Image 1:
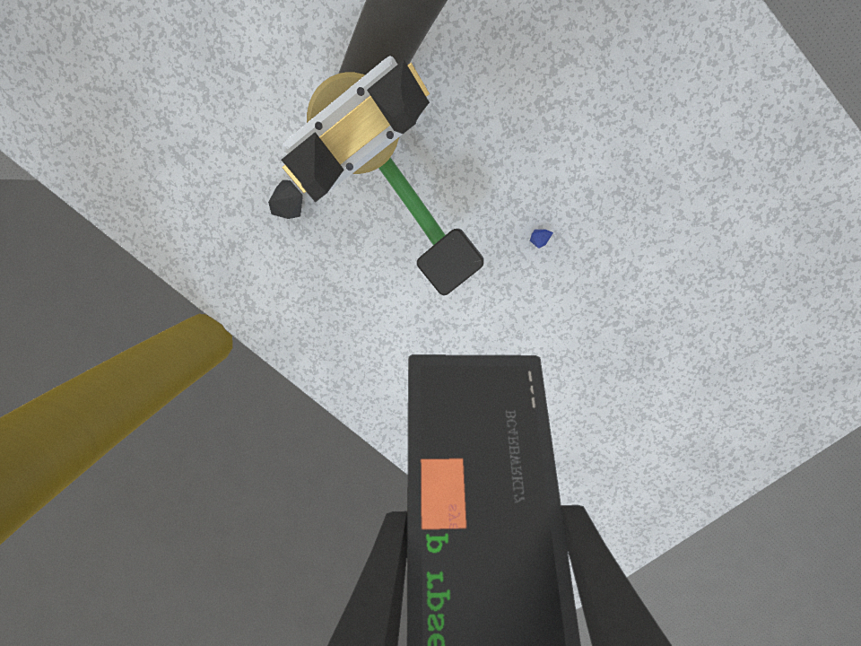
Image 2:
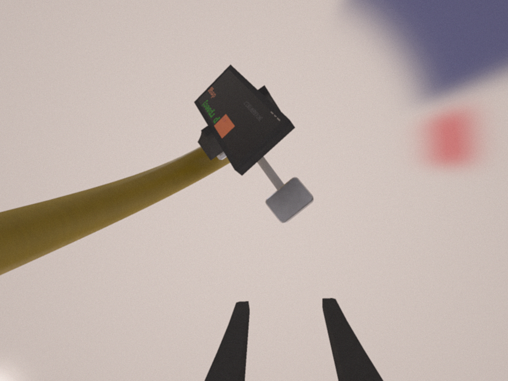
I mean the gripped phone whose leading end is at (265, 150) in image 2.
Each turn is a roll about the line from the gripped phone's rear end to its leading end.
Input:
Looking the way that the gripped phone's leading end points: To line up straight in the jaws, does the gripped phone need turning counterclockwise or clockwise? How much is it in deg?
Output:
counterclockwise, 10°

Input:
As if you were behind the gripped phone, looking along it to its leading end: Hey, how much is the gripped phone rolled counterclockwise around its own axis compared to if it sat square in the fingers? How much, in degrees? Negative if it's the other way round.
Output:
-10

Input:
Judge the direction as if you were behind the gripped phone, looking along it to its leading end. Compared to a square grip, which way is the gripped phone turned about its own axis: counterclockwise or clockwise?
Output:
clockwise
